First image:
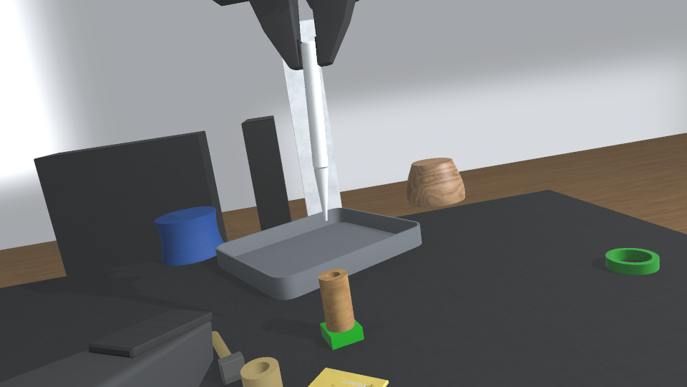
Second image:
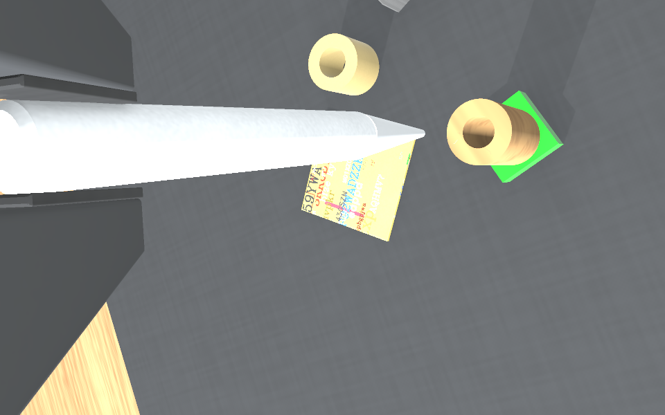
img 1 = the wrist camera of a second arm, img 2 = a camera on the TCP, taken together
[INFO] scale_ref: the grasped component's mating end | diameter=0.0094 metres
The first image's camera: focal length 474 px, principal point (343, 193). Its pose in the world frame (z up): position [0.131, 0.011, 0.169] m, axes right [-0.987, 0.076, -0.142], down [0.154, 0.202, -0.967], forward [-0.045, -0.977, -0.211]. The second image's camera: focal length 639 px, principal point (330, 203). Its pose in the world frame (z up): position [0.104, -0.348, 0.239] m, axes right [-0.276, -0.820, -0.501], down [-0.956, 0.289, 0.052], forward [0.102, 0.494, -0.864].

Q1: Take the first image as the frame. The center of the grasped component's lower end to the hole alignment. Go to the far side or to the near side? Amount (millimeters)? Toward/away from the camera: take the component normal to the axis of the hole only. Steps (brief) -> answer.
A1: The first image: leading end at (325, 220), hole at (332, 274)
The second image: leading end at (421, 133), hole at (478, 132)
Let g be the gap along the axis, d the offset away from the first image's camera, and s the offset to the right in the first image
s ≈ 1.1 mm
In the first image it looks 35.5 mm out along the axis: 0.93 g + 0.37 d = 35.5
In the second image it looks 13.8 mm out along the axis: 0.3 g - 0.84 d - 0.46 s = 13.8
Solving: g = 39.4 mm, d = -3.0 mm
=> 3.0 mm to the far side

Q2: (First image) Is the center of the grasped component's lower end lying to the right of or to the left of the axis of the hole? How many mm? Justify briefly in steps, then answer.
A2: Leading end at (325, 220), hole at (332, 274)
Gap along the axis ≈ 39.4 mm
Pushed straight in, it lands at (334, 276)
Its miss has a component of 1.6 px right
Scale that way ≈ 1.47 px/mm
Offset = 1.6 / 1.47 = 1.1 mm
=> 1.1 mm right

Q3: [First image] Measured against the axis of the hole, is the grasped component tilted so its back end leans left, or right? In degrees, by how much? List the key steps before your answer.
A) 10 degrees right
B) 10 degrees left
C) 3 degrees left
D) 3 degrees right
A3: Leading end at (325, 220)
50 mm back along its center line: (318, 145)
If it were straight, that would be at (314, 145)
The difference has a component of 4.3 px right
At about 1.56 px/mm, that's 4.3 / 1.56 = 2.8 mm
Its back end leans asin(2.8 / 50) = 3° that way, so its leading end points left
=> D

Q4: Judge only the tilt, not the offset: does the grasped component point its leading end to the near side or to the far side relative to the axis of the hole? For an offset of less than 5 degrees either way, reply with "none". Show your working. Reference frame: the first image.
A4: If it were straight, the grasped component would be seen about 75° from end-on
It's seen about 74° from end-on
Its back end leans 75 - 74 = 1° to the near side, so its leading end points to the far side
=> none
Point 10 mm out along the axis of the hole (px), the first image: (330, 261)
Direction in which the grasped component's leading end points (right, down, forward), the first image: [0.09, 0.97, 0.22]
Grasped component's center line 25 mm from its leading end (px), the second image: (379, 134)
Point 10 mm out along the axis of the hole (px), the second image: (468, 130)
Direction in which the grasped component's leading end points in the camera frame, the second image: [0.50, -0.11, 0.86]
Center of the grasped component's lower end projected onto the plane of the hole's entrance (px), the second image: (470, 138)

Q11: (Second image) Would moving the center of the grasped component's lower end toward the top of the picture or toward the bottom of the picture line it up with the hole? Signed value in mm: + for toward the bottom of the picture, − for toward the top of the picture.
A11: -2.4

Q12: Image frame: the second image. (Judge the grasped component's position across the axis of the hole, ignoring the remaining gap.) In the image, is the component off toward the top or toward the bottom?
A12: Bottom

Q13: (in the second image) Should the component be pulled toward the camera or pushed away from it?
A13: pulled
